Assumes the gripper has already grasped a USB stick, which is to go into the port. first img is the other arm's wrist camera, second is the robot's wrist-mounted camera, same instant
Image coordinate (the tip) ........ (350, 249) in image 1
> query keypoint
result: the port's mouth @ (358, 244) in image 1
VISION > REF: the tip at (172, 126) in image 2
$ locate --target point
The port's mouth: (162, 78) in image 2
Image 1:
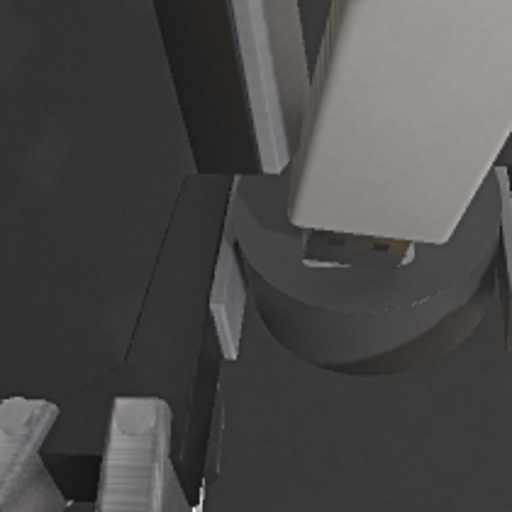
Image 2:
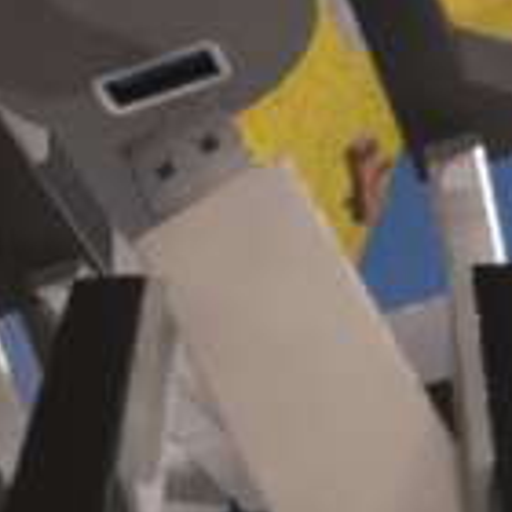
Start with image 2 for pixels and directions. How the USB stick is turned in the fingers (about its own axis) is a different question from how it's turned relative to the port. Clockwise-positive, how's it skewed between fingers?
-11.1°
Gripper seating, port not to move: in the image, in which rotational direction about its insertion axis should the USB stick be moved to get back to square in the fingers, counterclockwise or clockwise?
Clockwise
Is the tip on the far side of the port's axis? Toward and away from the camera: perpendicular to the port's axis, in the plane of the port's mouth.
yes
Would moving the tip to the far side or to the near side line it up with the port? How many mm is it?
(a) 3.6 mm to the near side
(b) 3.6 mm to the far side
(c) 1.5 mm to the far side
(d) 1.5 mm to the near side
a
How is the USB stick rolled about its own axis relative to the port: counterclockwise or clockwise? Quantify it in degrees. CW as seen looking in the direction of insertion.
clockwise, 0.5 deg
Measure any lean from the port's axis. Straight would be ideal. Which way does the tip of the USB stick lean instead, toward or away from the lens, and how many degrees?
Toward the lens, 4.6°
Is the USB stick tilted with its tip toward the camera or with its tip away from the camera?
It's tilted 4.6° with its tip toward the camera.
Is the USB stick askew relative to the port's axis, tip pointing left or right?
left
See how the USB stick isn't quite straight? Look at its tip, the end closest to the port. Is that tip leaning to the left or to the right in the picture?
Left
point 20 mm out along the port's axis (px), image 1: (346, 136)
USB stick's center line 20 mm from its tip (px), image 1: (385, 162)
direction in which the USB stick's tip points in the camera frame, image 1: [-0.22, 0.51, 0.83]
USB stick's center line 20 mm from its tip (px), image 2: (252, 275)
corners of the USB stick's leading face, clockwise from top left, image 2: (116, 145), (214, 88), (226, 106), (131, 163)
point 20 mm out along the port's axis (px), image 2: (184, 233)
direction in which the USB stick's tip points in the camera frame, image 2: [-0.46, -0.80, 0.38]
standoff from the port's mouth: 3.7 mm
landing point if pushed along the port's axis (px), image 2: (168, 99)
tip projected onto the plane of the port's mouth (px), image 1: (352, 267)
